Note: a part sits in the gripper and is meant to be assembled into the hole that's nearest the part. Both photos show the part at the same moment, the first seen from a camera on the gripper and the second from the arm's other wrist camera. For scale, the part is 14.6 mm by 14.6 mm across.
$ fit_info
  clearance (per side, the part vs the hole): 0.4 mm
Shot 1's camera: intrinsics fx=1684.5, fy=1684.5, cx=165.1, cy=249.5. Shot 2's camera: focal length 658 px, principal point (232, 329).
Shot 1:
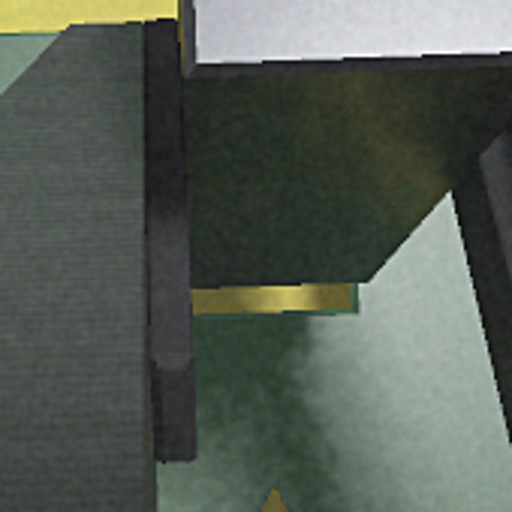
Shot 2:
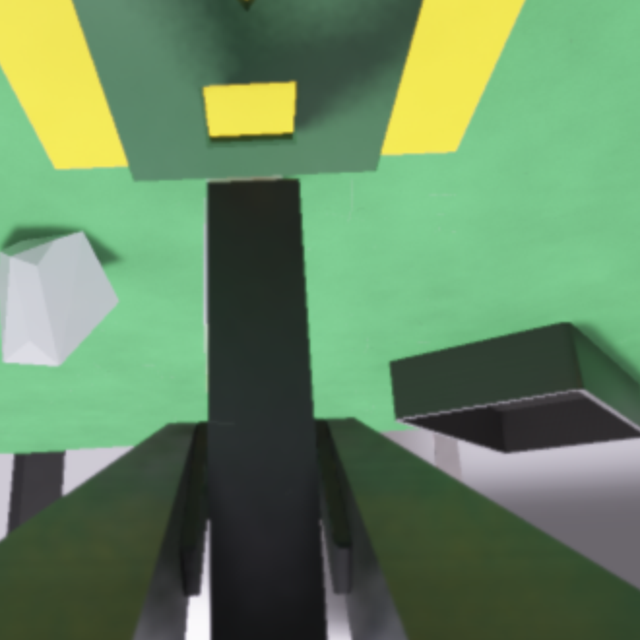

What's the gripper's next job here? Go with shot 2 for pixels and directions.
It's lined up and straight, so push it straight in.
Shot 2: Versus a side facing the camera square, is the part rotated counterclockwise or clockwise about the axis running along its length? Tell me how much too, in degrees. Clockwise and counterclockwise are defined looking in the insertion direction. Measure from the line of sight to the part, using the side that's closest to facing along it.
0.0°
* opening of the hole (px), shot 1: (262, 226)
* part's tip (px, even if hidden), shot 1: (272, 197)
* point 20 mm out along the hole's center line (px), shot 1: (274, 186)
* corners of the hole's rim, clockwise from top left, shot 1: (175, 146), (343, 139), (352, 307), (181, 313)
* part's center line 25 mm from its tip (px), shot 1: (292, 132)
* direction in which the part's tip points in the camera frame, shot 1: [0.01, 0.14, 0.99]
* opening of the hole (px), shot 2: (250, 117)
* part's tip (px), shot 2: (253, 202)
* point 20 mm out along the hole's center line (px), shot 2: (254, 218)
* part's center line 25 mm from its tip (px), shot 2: (258, 345)
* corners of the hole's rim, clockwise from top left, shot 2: (202, 89), (296, 85), (292, 142), (210, 145)
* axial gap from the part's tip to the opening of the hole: 17.3 mm
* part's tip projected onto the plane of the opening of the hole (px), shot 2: (250, 116)
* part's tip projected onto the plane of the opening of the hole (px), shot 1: (262, 230)
